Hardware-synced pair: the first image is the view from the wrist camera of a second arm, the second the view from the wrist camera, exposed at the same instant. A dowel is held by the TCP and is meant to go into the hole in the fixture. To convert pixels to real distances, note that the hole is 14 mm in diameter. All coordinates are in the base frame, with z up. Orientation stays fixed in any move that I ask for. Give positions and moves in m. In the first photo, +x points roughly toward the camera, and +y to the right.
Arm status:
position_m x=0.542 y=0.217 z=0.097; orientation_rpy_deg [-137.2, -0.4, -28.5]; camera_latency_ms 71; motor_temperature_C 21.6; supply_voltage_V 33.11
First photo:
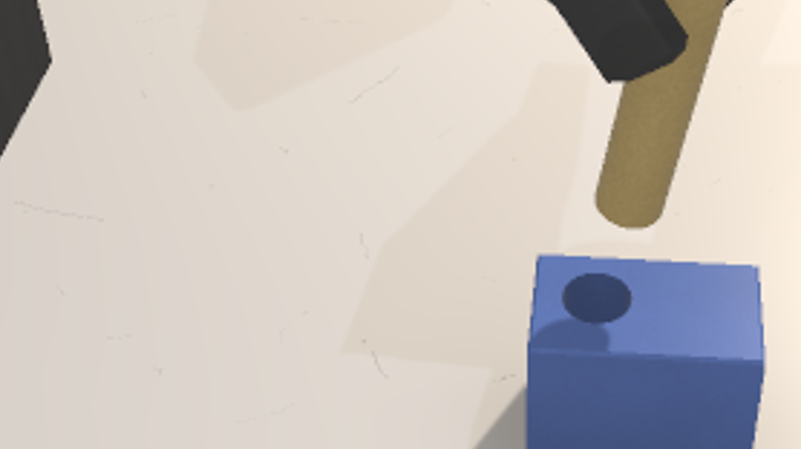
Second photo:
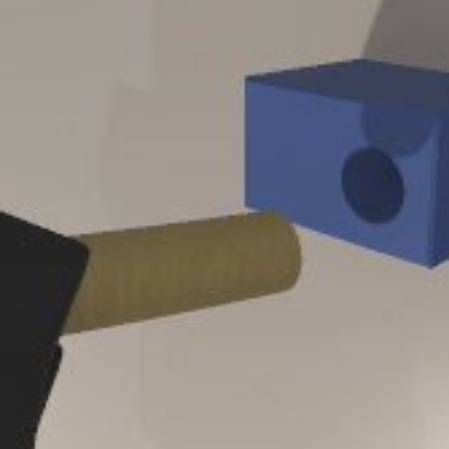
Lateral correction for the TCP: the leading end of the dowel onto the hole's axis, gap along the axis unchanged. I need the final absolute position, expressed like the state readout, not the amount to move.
x=0.550 y=0.212 z=0.097
